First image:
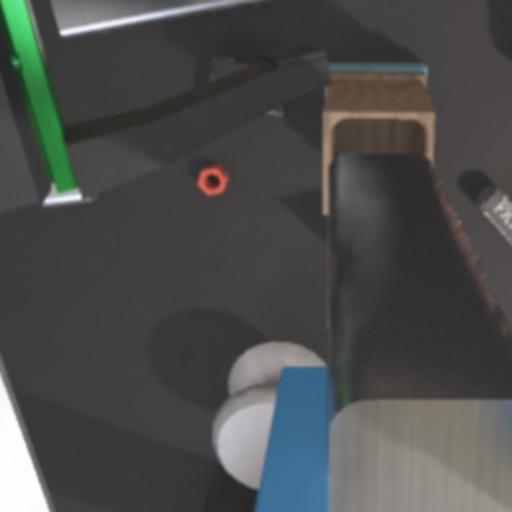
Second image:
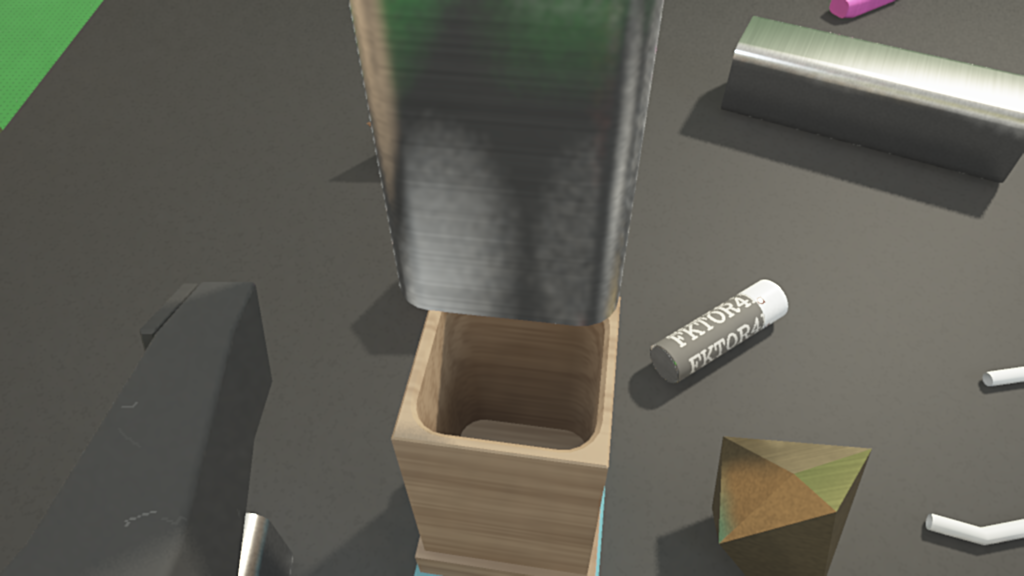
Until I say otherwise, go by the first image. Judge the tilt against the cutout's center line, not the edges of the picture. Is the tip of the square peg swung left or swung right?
It's swung left.

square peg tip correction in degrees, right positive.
3

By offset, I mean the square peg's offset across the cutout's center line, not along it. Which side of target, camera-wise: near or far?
Far.

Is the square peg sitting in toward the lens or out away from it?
out

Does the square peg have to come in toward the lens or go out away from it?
in
